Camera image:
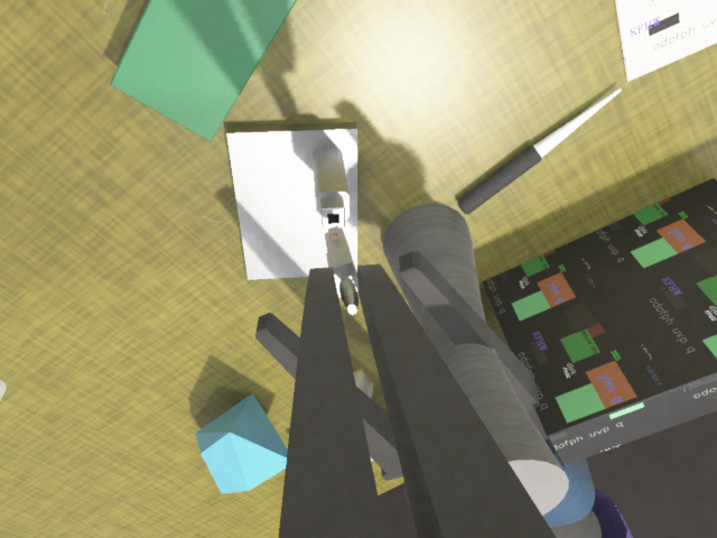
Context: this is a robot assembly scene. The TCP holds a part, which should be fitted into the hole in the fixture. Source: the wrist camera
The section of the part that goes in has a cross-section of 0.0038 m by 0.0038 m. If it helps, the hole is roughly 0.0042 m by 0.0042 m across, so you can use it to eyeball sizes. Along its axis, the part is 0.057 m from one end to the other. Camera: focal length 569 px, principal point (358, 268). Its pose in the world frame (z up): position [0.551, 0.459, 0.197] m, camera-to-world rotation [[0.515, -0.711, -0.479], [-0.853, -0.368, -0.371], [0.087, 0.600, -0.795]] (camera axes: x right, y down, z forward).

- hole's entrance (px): (333, 218)
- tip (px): (334, 232)
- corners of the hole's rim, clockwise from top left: (327, 213), (339, 213), (339, 223), (327, 224)
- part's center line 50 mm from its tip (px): (349, 296)
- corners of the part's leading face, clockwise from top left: (327, 228), (338, 225), (341, 235), (331, 238)
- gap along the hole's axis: 0.82 cm
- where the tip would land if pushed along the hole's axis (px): (333, 219)
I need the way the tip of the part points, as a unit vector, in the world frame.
[-0.22, -0.10, -0.97]
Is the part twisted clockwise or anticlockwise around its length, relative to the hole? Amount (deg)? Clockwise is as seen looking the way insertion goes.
Unclear from this view: somewhere between 6 deg anticlockwise and 35 deg anticlockwise. I'd look again from closer, or from another side.
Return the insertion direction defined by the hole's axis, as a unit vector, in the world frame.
[0.00, 0.00, -1.00]
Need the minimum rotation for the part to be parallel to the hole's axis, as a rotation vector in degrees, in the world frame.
[6, -12, 0]
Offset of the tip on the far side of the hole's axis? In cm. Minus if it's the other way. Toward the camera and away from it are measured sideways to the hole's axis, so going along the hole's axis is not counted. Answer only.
+0.02
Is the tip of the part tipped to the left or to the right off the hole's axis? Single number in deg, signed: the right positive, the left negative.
-2
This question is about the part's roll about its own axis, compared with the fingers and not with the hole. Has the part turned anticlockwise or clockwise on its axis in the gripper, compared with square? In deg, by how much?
Unclear from this view: probably between 12 deg anticlockwise and 41 deg anticlockwise. A closer look or another angle would help.
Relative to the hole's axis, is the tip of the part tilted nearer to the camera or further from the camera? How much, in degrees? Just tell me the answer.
further, 13 deg
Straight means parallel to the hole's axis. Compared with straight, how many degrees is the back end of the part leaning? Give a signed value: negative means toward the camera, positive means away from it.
-13°
